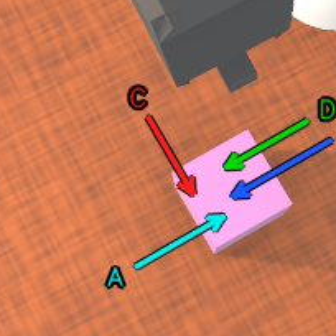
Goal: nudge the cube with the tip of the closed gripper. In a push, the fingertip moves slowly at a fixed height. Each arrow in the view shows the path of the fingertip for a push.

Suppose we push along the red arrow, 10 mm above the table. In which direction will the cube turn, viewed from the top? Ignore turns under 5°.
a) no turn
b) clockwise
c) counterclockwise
c

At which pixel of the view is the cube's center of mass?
(230, 194)
